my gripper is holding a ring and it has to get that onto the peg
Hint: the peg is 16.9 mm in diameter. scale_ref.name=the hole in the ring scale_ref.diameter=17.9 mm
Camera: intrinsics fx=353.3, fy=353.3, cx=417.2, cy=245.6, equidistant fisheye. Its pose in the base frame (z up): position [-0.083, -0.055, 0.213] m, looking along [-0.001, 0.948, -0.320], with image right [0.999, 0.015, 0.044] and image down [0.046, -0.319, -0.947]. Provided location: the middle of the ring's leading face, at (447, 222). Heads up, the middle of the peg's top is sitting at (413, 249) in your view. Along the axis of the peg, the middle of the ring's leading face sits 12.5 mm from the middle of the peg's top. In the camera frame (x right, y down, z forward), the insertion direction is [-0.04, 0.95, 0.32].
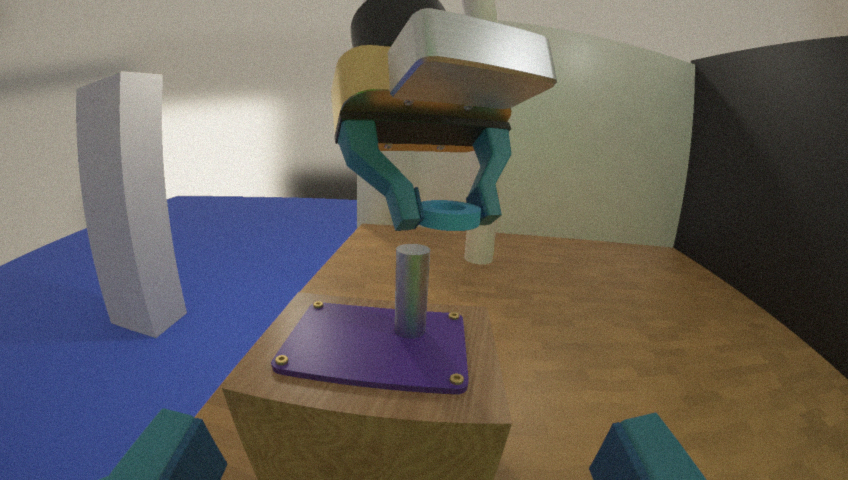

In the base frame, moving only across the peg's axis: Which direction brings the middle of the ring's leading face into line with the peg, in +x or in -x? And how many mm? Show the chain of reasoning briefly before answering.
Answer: Move right ≈ -16.1 mm, along [1.00, -0.04, 0.00]
Move away from the camera ≈ -8.4 mm, along [0.04, 1.00, 0.00]
x: -16.1 × 1.0 + -8.4 × 0.04 = -16.4 mm
Answer: -x, 16.4 mm

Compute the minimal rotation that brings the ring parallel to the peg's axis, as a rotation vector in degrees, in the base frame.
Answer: [0, 0, 0]

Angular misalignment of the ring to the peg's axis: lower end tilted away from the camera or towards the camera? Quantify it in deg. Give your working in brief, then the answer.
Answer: If it were straight, the ring would be seen about 76° from end-on
It's seen about 76° from end-on
Its top leans 76 - 76 = 0°
Answer: 0°

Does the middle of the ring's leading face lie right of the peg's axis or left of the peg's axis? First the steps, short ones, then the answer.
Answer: Lower end at (447, 222), peg at (413, 249)
Gap along the axis ≈ 12.5 mm
Pushed straight on, it lands at (445, 245)
Its miss has a component of 32.1 px right
Scale that way ≈ 1.99 px/mm
Offset = 32.1 / 1.99 = 16.1 mm
Answer: Right

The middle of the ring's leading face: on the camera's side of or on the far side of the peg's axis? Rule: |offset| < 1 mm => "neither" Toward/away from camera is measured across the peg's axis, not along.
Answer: Far side

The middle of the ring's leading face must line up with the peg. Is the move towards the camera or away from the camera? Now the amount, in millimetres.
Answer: Towards, 8.4 mm

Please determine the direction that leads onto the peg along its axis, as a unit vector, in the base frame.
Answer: [0.00, 0.00, -1.00]
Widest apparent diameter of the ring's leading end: 64 px
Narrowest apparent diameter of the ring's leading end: 16 px
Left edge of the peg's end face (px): (396, 248)
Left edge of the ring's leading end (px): (415, 220)
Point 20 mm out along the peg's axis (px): (415, 209)
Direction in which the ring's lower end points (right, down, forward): [-0.04, 0.95, 0.32]
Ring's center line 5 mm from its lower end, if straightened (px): (448, 212)
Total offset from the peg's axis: 18.2 mm
